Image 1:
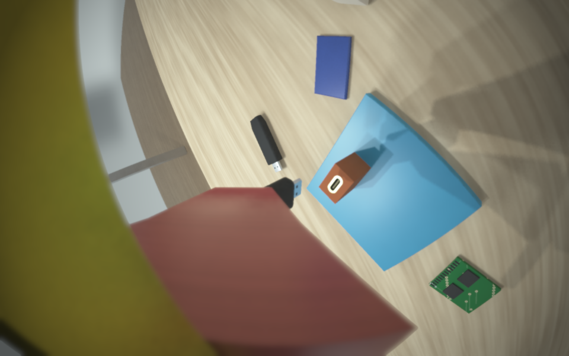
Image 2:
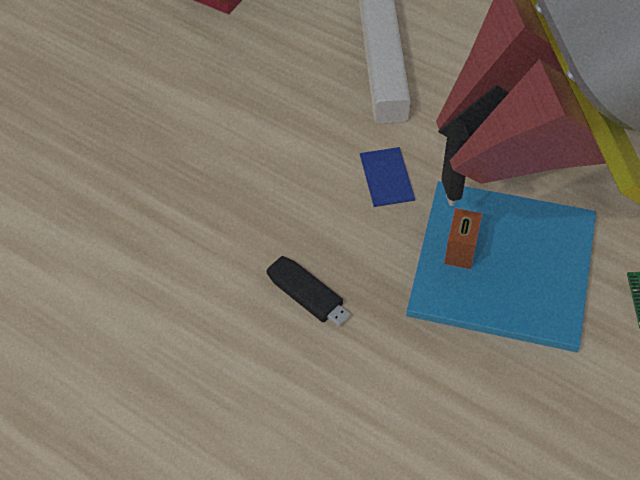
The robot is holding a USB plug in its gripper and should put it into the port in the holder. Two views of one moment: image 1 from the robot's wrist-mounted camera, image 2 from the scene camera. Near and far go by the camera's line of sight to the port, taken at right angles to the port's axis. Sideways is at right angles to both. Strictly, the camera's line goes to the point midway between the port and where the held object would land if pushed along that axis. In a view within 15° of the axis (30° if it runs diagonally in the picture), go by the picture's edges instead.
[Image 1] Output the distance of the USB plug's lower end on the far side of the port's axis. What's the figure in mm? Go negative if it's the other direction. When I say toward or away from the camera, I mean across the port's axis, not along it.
2
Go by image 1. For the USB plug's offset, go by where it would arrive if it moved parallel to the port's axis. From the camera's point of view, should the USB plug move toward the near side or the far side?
Toward the near side.
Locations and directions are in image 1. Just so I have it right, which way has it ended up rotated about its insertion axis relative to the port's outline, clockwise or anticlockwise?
Anticlockwise
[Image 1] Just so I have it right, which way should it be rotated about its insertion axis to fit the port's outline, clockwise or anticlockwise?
Clockwise
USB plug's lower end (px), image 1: (299, 186)
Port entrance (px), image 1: (335, 184)
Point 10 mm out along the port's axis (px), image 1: (322, 193)
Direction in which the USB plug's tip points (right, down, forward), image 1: [0.69, -0.34, 0.64]
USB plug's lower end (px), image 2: (450, 198)
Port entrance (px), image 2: (465, 226)
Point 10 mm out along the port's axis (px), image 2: (467, 212)
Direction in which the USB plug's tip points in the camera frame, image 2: [0.01, 0.59, 0.81]
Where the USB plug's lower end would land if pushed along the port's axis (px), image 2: (446, 222)
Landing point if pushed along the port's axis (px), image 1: (323, 172)
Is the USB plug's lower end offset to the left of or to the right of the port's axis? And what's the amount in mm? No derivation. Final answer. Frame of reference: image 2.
8 mm left
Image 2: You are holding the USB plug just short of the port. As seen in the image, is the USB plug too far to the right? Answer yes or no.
No
